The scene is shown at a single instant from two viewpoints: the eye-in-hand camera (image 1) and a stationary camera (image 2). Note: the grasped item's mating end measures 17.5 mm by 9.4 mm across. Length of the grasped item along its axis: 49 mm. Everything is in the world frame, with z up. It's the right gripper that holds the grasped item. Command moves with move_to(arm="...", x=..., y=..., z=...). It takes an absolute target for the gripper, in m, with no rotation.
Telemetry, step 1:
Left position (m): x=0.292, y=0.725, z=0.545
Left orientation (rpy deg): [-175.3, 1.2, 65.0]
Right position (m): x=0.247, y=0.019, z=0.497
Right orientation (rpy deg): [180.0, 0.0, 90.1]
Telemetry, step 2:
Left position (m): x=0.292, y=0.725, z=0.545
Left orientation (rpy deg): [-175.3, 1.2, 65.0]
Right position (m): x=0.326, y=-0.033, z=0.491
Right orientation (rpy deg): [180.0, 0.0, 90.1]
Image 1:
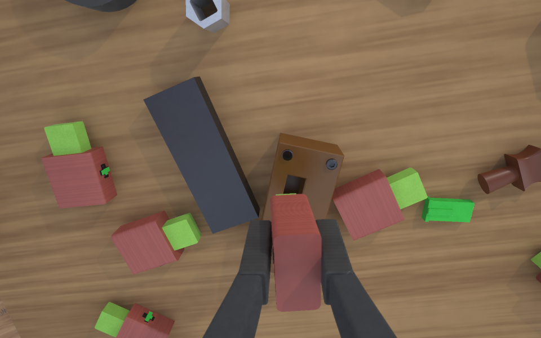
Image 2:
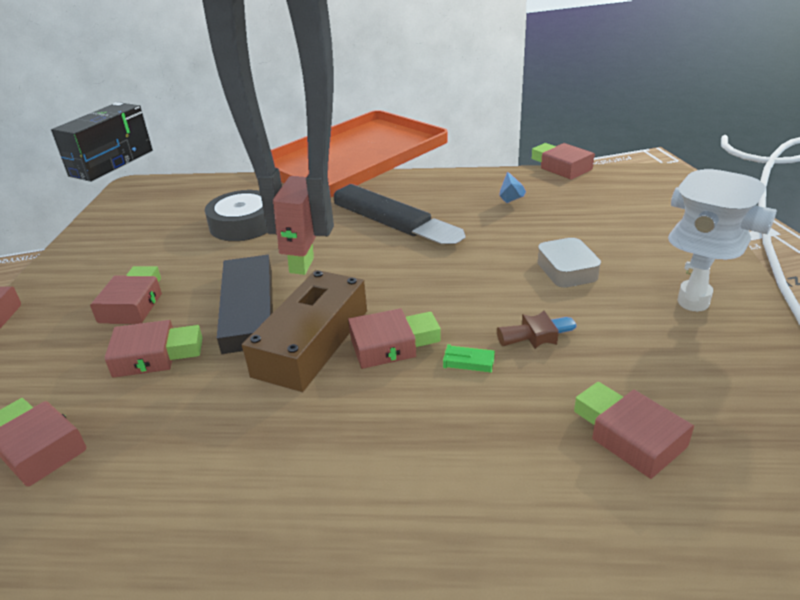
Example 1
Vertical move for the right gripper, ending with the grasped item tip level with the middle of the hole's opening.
move_to(arm="right", x=0.326, y=-0.033, z=0.471)
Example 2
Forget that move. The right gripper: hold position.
move_to(arm="right", x=0.326, y=-0.033, z=0.491)
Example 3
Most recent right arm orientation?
[180.0, 0.0, 90.1]
